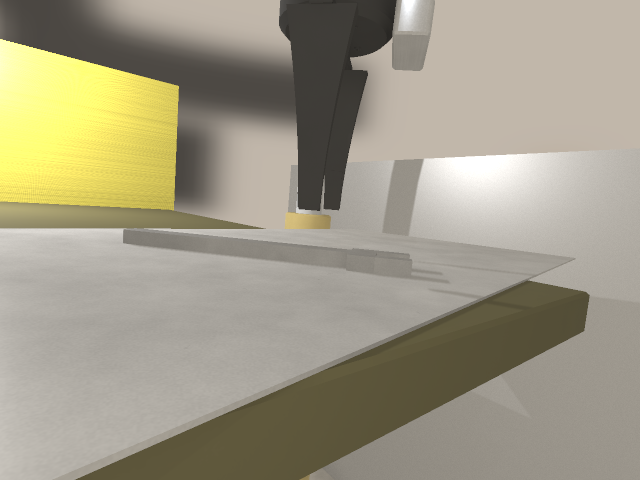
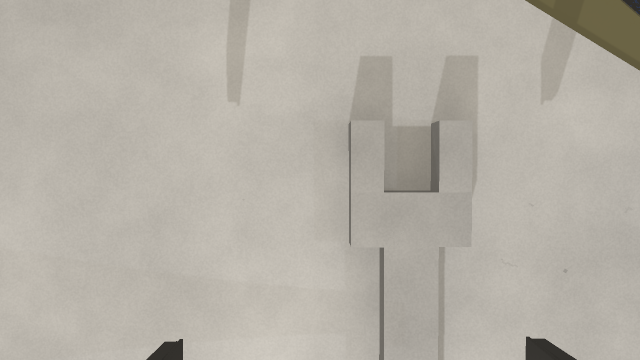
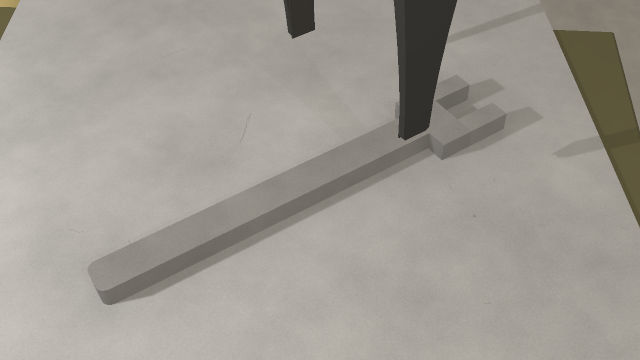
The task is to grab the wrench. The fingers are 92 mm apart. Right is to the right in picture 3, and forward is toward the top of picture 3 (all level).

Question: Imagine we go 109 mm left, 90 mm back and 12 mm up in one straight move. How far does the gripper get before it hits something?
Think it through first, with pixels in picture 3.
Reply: Path of the gripper's tip: (352, 79) to (83, 206)
Height above the table: 37 mm to 49 mm
Nothing is in the way.
Answer: All the way
